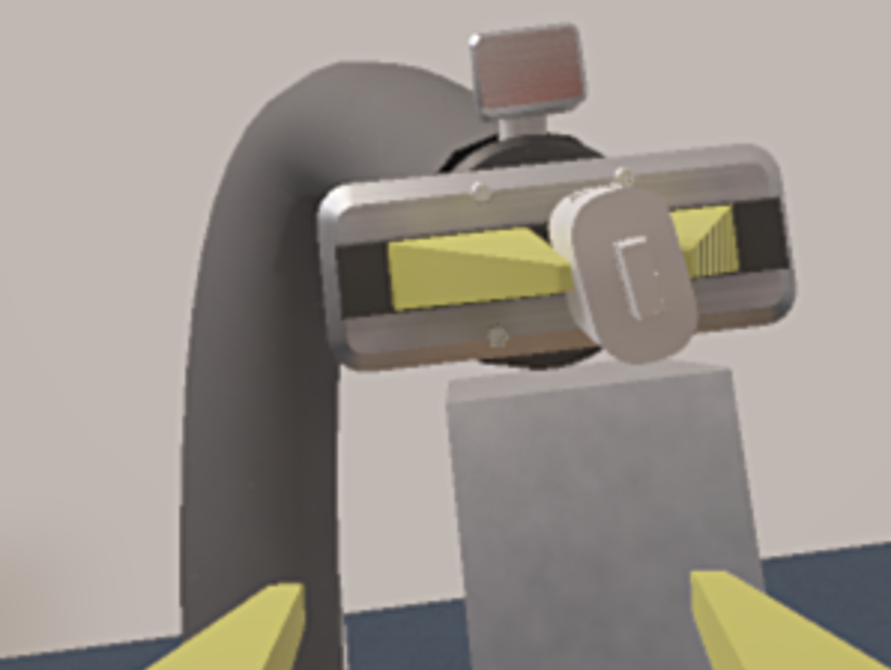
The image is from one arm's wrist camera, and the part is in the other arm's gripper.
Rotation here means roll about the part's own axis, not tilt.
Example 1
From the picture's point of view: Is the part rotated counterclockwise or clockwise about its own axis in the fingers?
Counterclockwise
